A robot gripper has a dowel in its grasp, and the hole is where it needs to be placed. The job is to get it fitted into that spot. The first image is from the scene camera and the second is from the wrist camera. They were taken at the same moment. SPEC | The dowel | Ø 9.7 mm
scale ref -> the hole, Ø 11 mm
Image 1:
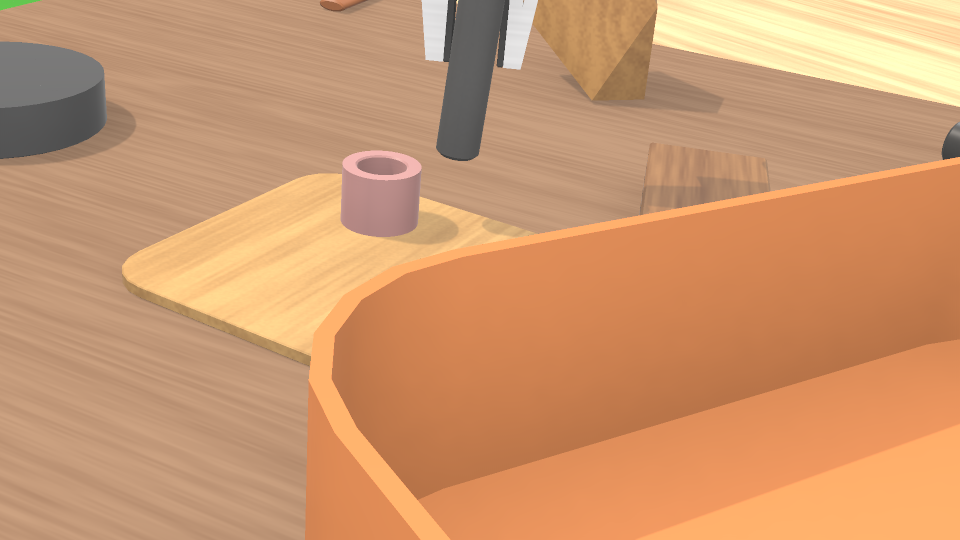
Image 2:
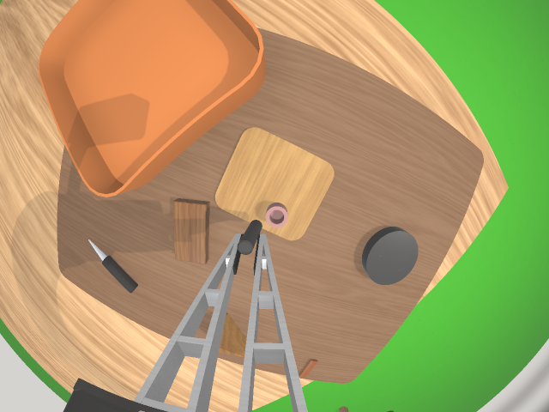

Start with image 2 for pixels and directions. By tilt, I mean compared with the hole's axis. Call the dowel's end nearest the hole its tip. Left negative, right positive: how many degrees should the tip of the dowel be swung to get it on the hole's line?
-4.2°
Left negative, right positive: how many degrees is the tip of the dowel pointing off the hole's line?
4.2°
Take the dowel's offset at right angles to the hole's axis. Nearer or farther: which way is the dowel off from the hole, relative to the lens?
Farther
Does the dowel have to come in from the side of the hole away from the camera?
Yes
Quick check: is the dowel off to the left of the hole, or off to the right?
It's off to the left.
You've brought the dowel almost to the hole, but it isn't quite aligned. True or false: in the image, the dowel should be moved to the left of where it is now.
False
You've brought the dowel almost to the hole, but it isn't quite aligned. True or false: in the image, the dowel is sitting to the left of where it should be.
True
